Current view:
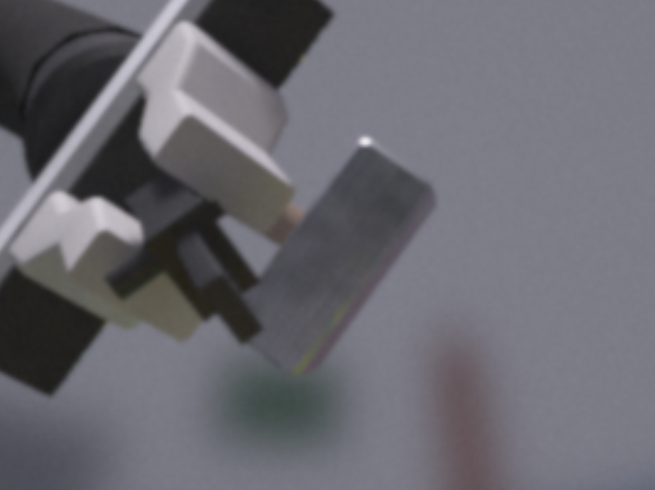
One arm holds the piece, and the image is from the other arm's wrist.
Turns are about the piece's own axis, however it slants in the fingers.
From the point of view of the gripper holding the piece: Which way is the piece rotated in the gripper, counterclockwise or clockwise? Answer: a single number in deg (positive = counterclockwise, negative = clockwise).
19
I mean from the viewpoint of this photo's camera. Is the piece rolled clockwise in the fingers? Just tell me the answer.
Yes
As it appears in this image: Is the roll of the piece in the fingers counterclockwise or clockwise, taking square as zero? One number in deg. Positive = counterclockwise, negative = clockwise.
-19
